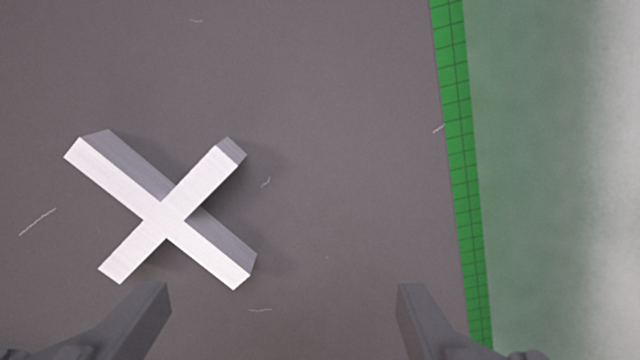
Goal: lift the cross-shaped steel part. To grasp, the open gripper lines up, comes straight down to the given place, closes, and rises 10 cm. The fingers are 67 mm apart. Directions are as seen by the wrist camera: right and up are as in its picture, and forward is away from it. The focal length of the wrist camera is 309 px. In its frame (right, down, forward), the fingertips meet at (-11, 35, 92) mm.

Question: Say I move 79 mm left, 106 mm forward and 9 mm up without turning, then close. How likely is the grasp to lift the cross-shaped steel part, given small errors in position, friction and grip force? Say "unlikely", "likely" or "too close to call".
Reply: likely
